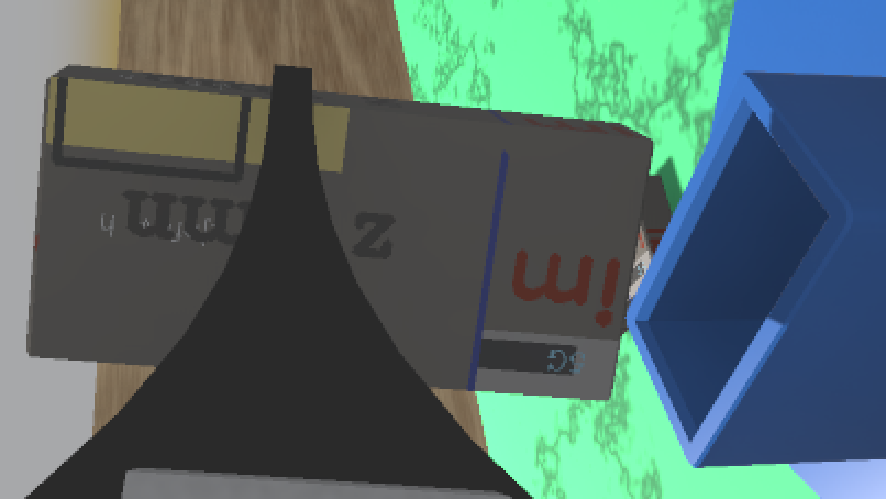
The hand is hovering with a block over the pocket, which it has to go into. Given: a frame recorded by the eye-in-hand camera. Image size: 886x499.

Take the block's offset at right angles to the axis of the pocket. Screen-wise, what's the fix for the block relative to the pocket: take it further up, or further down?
Take it further down on the screen.
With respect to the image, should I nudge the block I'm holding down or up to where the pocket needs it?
down
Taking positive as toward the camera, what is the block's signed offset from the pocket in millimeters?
+2.1 mm
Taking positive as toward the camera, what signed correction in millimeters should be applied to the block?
-2.1 mm
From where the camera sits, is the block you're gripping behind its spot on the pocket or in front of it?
In front
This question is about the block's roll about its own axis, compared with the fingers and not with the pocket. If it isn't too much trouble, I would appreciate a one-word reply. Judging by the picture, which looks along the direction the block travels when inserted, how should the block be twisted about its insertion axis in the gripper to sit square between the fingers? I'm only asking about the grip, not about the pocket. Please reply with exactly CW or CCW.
CW
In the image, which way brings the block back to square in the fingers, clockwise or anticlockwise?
clockwise
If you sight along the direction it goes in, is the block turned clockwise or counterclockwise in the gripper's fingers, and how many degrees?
Counterclockwise, 29 degrees
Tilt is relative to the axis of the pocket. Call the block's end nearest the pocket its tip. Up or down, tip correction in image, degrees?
Up 5°
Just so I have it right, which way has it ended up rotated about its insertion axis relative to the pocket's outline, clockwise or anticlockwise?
Anticlockwise
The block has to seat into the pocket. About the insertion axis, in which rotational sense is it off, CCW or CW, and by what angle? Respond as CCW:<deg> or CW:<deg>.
CCW:29
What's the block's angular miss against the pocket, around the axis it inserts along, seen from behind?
29 degrees counterclockwise
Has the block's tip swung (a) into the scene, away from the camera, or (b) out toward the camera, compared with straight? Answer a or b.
b
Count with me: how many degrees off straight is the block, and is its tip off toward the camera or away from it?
4 degrees, toward the camera.
